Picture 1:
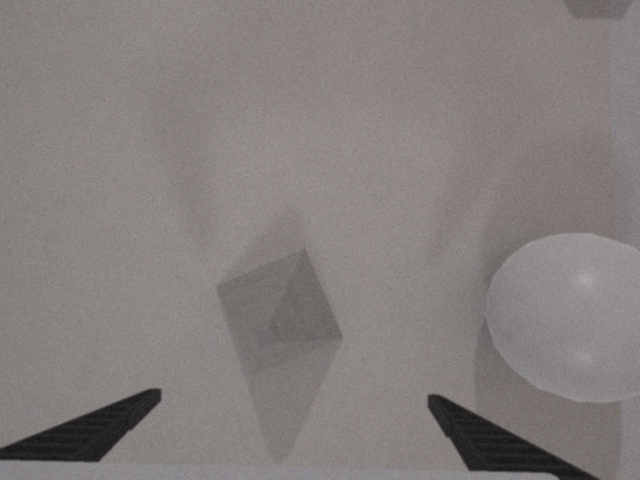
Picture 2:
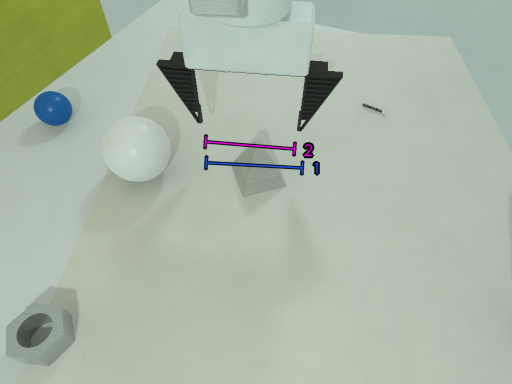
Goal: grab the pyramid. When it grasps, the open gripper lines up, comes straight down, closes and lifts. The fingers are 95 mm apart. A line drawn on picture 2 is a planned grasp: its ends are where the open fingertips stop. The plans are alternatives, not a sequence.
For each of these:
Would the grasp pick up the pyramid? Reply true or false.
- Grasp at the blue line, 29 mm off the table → false
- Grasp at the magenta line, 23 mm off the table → false
